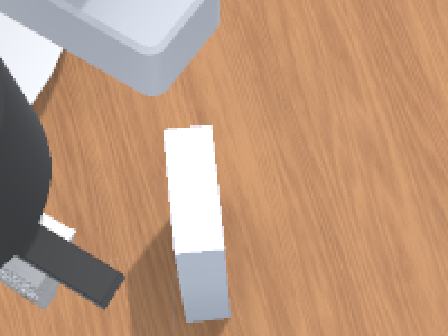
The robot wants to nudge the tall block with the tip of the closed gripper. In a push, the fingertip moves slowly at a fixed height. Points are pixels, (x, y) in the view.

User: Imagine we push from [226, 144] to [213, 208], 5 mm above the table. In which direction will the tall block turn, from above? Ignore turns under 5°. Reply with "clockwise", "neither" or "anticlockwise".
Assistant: neither
